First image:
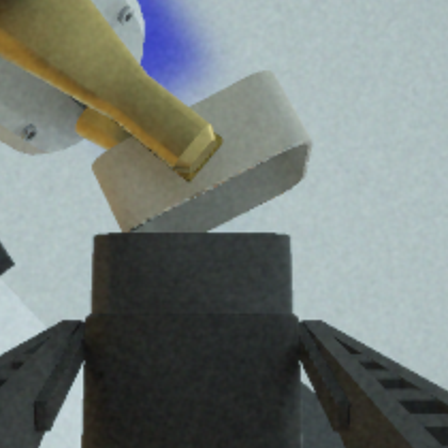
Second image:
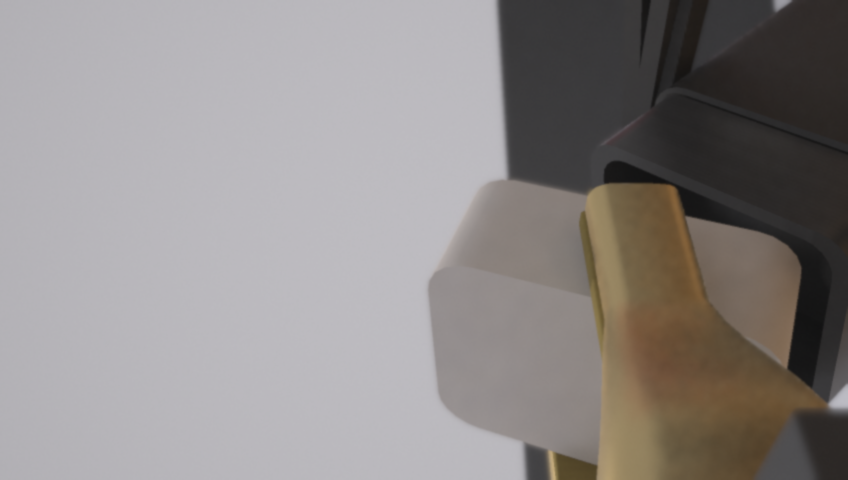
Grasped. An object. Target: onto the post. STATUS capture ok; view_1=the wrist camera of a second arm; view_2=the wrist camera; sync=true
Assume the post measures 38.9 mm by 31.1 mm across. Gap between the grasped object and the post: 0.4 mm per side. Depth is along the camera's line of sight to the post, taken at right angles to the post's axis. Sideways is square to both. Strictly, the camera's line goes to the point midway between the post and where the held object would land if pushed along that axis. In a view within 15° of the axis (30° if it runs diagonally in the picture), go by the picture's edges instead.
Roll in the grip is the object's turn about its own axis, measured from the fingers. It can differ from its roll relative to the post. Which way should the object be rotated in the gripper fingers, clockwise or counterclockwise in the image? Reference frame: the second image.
Clockwise
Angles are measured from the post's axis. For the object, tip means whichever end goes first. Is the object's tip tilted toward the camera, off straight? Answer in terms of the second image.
No.
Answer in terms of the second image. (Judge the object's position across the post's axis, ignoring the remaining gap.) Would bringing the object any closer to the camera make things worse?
No
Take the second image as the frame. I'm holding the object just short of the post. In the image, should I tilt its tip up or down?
Down
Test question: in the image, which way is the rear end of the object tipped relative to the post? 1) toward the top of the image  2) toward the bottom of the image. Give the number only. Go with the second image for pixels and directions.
2
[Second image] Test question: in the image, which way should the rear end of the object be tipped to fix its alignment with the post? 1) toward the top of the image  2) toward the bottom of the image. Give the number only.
1
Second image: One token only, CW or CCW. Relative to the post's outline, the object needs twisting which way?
CCW
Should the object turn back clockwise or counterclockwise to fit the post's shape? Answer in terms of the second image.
counterclockwise
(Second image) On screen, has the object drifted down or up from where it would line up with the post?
Up
